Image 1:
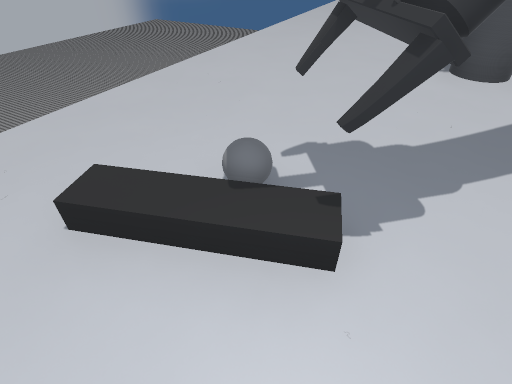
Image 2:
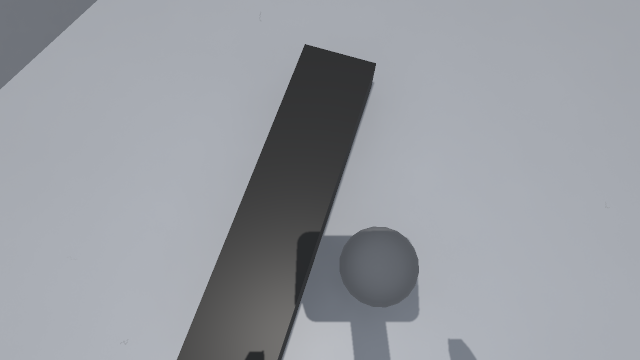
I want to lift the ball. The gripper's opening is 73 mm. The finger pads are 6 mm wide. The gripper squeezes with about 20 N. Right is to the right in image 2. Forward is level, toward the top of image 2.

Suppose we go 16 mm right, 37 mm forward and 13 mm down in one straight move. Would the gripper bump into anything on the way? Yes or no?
No
